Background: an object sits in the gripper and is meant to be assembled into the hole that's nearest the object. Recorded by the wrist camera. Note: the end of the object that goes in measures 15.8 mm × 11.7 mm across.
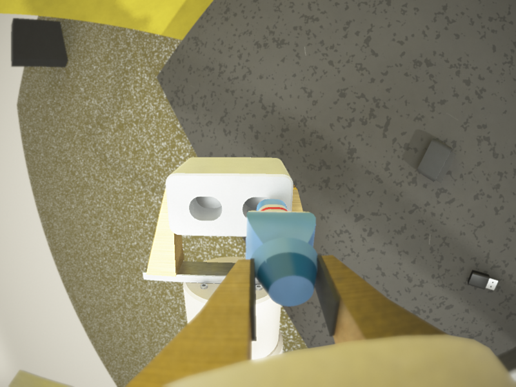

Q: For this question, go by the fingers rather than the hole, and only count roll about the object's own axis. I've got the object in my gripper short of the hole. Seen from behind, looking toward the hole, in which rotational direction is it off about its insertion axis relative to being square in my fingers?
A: Clockwise
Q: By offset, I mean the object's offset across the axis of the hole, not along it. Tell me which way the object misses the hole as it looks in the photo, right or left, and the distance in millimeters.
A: Right, 6 millimeters
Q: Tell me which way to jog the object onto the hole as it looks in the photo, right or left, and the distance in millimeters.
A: Left, 6 millimeters
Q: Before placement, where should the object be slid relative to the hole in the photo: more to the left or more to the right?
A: It should be slid more to the left.
